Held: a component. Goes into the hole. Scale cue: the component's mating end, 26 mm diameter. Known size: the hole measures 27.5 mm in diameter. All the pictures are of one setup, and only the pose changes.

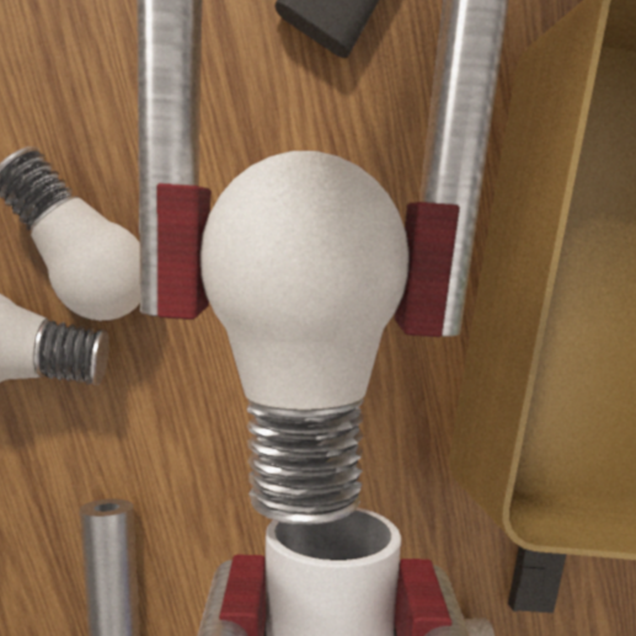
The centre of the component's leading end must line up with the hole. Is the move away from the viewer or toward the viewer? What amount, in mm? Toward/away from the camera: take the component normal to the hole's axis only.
away, 0.6 mm
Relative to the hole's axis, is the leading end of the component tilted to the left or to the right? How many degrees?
right, 1°
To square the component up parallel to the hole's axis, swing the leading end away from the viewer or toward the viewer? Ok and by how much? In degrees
0°
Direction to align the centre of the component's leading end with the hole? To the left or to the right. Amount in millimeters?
right, 6.6 mm

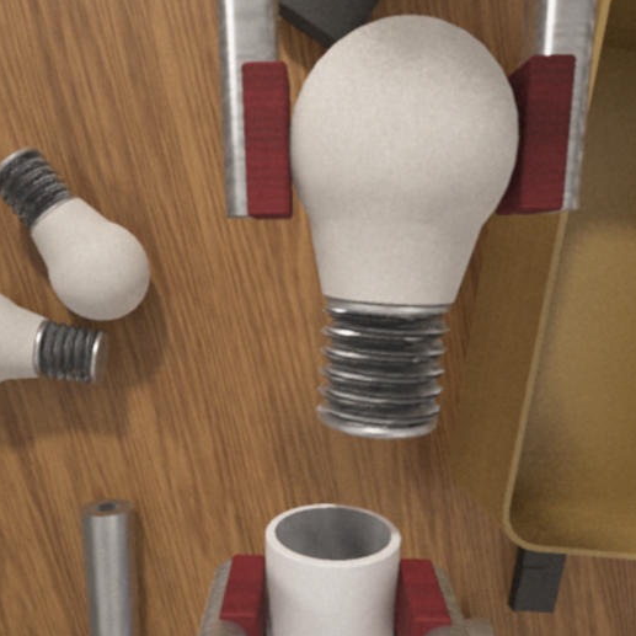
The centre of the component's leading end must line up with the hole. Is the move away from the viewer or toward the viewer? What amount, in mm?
away, 5.5 mm
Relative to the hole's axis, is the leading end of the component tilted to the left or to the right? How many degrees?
left, 2°
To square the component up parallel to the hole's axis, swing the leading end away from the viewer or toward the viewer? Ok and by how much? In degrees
away, 1°
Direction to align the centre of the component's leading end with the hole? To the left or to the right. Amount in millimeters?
left, 8.5 mm

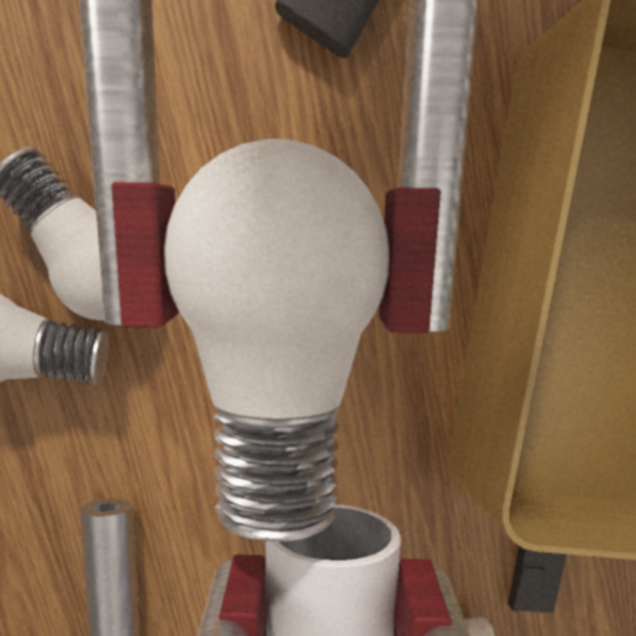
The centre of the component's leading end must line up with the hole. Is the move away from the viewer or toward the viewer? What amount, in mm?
away, 10.4 mm
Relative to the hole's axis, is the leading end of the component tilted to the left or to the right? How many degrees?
0°
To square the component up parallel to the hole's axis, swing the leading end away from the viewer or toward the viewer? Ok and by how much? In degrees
0°
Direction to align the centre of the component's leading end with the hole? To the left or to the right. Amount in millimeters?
right, 12.9 mm

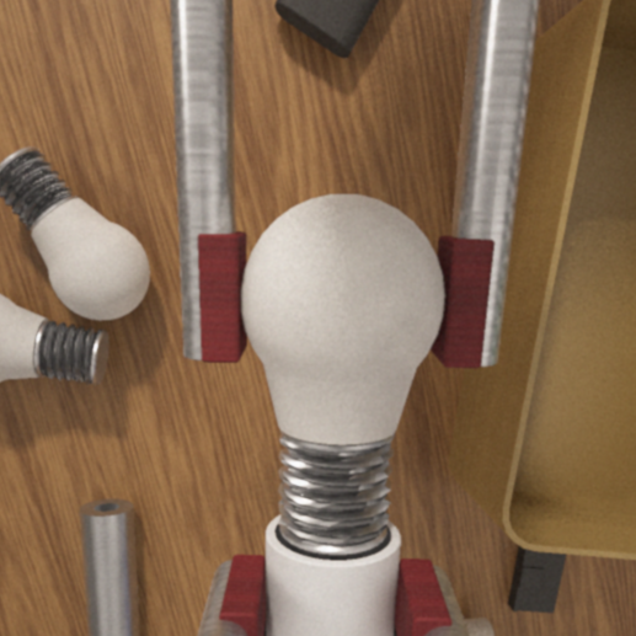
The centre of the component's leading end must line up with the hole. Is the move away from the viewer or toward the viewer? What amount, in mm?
toward, 0.1 mm
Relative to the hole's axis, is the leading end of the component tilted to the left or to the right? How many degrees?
0°
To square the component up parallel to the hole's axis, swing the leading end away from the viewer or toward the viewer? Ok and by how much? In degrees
0°
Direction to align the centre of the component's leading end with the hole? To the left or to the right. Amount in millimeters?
0.0 mm

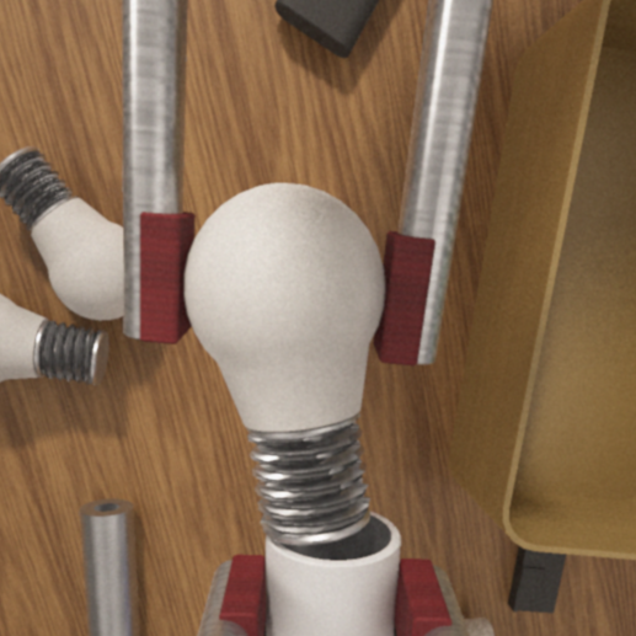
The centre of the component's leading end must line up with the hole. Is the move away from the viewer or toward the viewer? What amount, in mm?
away, 1.2 mm
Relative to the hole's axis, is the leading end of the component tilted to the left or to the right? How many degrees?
right, 9°
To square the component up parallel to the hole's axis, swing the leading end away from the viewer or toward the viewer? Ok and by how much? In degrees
away, 3°
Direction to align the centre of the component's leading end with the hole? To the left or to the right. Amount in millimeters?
right, 3.8 mm

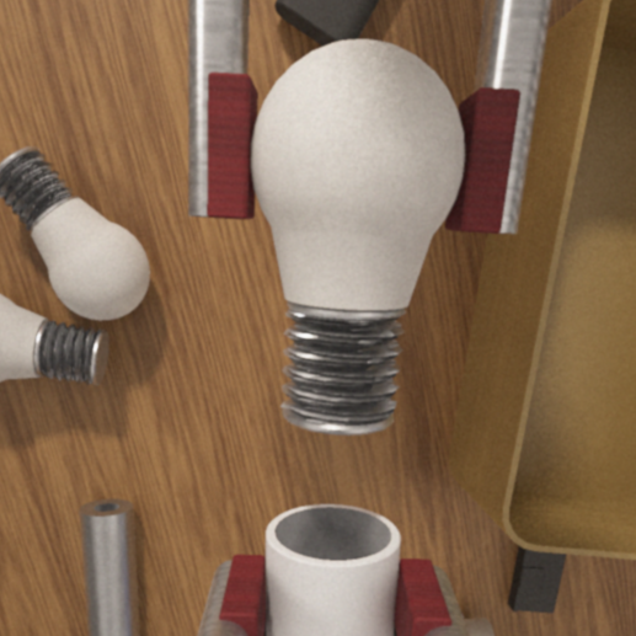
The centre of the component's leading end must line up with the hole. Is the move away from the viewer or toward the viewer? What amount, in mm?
toward, 2.4 mm
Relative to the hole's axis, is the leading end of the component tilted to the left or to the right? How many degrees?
left, 2°
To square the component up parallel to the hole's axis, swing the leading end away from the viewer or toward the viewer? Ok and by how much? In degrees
0°
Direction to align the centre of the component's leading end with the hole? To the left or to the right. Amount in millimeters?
0.0 mm
